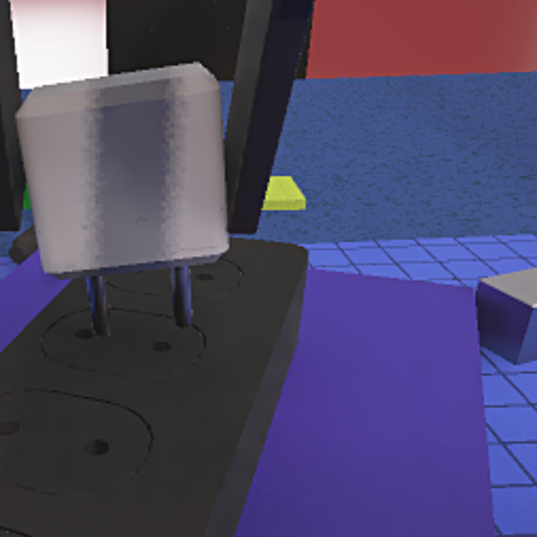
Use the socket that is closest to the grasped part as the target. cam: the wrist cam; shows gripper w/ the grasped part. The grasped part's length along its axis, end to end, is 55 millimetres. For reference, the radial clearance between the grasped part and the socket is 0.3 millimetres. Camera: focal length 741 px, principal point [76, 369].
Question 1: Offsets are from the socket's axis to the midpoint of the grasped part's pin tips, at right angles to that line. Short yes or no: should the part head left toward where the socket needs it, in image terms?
Yes
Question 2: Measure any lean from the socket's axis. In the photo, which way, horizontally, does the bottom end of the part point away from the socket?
Right
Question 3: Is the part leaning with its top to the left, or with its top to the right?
Top to the left
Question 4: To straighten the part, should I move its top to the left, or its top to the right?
Top to the right
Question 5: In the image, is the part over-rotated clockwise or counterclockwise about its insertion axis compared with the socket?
counterclockwise
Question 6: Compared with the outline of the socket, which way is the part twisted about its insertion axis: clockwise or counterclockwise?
It's twisted counterclockwise.
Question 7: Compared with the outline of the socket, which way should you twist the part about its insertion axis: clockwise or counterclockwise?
Twist it clockwise.
